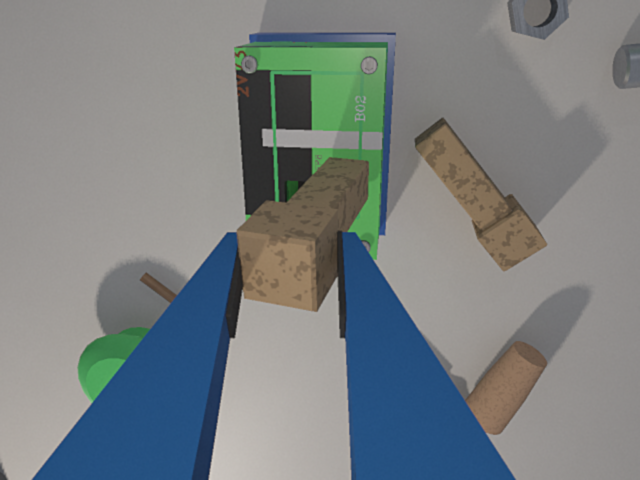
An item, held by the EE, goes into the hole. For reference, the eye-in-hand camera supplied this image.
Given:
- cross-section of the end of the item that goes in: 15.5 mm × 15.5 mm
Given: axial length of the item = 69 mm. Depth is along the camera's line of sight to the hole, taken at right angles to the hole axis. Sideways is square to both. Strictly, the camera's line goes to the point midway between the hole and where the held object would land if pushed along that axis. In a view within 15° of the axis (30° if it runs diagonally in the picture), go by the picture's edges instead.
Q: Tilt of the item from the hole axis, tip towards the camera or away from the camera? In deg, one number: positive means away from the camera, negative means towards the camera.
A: -8
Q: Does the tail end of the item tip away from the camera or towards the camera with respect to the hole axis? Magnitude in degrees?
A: away, 8 degrees
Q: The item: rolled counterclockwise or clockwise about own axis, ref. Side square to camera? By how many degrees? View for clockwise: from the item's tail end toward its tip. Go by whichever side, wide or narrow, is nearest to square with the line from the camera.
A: counterclockwise, 34 degrees
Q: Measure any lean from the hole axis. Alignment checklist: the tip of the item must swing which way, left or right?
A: left
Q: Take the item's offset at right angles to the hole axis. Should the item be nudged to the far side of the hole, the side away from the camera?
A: Yes
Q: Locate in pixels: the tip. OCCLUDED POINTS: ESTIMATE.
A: [348, 178]
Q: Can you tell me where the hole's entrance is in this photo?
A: [305, 201]
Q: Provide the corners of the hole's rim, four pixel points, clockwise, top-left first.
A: [284, 180], [326, 182], [326, 221], [285, 219]
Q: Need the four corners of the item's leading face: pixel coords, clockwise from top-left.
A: [329, 157], [367, 161], [367, 198], [330, 193]
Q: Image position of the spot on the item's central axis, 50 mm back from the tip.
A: [301, 240]
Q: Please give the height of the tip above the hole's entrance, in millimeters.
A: 2.1 mm
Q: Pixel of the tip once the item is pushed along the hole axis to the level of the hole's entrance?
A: [349, 176]
